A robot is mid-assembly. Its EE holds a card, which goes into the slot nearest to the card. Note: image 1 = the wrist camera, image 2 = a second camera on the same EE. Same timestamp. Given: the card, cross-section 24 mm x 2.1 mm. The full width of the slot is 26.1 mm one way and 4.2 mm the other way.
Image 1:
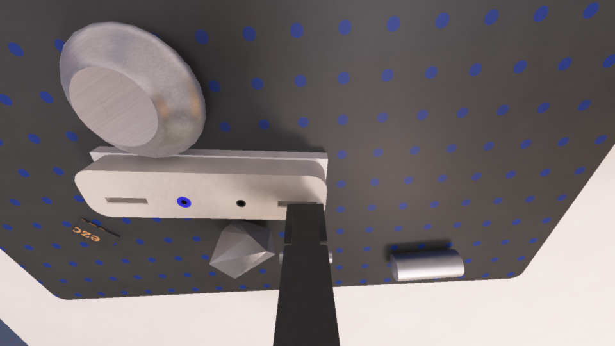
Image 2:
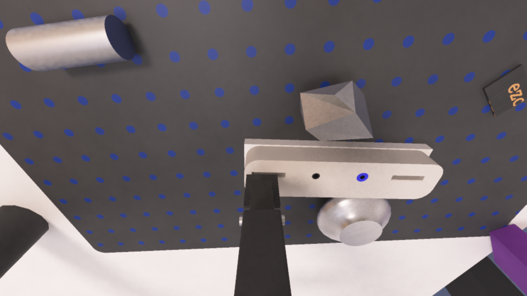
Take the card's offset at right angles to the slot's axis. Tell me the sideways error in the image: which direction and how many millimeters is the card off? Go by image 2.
Left, 5.4 mm

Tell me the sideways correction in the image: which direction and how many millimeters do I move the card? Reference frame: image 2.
Right, 5.4 mm

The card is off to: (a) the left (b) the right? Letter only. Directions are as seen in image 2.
a
